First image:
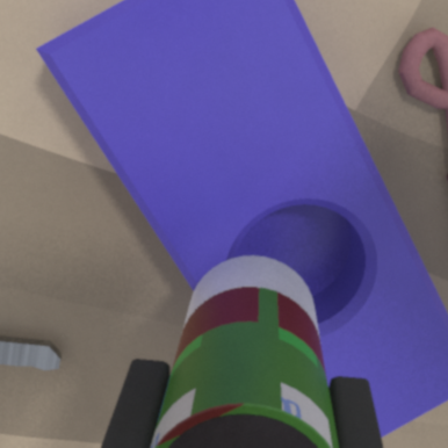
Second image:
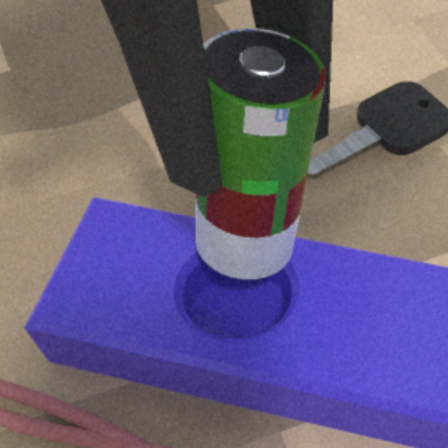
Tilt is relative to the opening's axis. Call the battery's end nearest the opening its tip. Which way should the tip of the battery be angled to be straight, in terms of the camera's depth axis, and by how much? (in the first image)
Toward the camera, 6.6°
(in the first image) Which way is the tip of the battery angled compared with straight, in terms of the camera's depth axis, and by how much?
Away from the camera, 6.6°
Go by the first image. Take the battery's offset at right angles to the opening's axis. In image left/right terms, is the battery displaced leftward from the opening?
Yes
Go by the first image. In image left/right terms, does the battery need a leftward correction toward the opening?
No
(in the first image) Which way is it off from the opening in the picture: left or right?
Left
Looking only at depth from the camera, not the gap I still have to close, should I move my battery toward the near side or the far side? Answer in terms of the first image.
Toward the near side.
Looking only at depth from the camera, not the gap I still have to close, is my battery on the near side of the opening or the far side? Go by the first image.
It's on the far side.
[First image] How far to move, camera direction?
3.9 mm toward the camera.
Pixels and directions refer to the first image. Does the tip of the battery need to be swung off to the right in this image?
No.
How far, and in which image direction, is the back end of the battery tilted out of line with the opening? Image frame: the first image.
7.2° to the left
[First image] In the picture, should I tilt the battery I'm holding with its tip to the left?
Yes
